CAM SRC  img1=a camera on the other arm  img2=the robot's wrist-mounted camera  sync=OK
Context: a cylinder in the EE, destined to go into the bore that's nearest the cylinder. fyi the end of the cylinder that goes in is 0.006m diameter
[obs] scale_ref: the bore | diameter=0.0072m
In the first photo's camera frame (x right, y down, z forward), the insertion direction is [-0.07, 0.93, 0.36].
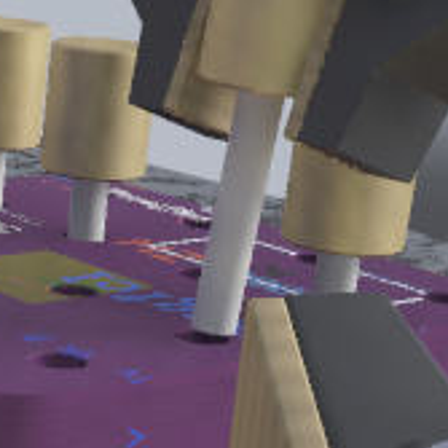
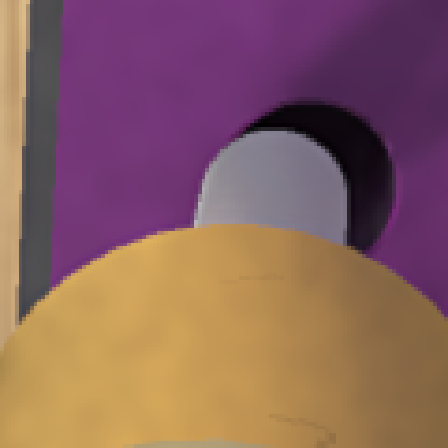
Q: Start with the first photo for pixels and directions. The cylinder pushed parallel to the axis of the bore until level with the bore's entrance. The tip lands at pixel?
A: [211, 339]
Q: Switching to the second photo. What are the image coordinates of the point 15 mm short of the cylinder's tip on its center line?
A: [259, 313]
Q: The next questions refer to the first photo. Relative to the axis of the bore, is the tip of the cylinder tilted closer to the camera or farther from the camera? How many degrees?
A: 0°
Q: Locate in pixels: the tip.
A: [213, 328]
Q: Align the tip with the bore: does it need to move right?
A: No
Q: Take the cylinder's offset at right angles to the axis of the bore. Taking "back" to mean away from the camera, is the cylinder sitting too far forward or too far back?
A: too far forward
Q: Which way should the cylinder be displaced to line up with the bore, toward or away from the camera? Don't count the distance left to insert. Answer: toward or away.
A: away
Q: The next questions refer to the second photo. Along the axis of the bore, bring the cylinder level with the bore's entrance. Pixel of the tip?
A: [273, 192]
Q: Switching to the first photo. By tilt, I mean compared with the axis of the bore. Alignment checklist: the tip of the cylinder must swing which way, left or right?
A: right
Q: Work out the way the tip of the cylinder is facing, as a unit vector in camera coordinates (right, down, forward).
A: [-0.13, 0.92, 0.37]
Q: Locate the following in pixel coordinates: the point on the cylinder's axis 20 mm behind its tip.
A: [243, 181]
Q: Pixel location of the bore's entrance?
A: [202, 336]
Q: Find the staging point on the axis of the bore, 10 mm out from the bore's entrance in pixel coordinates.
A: [212, 264]
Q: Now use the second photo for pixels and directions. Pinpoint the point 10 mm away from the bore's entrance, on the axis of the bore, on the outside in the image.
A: [315, 249]
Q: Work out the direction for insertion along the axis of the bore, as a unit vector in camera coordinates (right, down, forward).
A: [0.02, -0.34, 0.94]
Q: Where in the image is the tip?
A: [273, 201]
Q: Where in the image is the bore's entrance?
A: [308, 189]
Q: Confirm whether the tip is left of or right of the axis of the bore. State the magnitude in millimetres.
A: 1.4 mm left
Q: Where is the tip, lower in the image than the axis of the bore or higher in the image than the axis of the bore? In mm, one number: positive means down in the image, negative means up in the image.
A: 0.1
